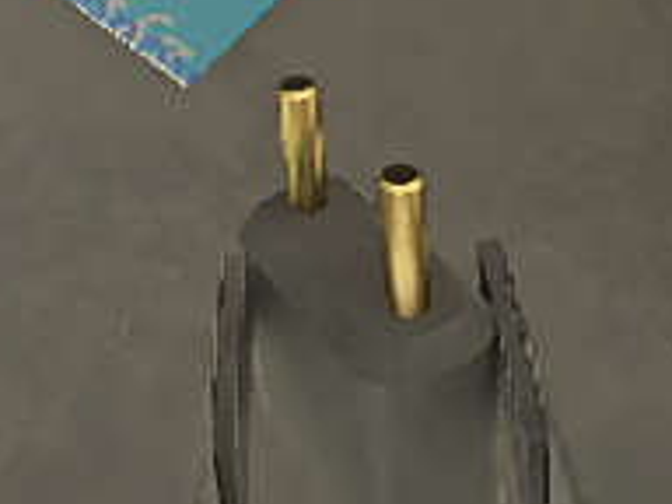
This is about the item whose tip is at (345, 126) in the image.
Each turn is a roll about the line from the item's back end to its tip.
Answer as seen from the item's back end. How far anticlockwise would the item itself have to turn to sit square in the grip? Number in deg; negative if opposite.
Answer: 29
